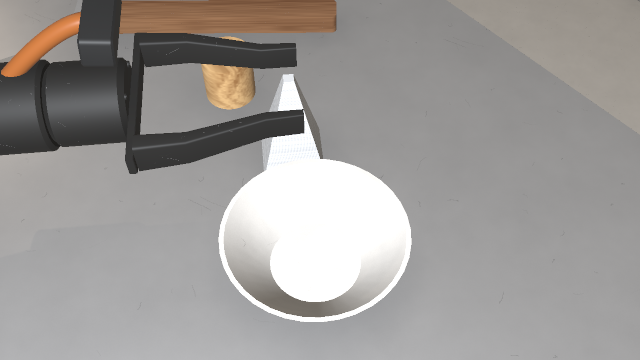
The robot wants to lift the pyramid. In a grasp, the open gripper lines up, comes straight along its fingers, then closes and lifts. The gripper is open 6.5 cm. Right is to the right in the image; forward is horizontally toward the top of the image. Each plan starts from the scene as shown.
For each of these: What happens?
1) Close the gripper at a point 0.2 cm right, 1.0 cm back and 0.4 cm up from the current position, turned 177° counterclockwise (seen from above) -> The fingers miss it, and close on air.
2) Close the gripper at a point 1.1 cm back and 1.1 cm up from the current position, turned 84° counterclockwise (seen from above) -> The fingers miss it, and close on air.
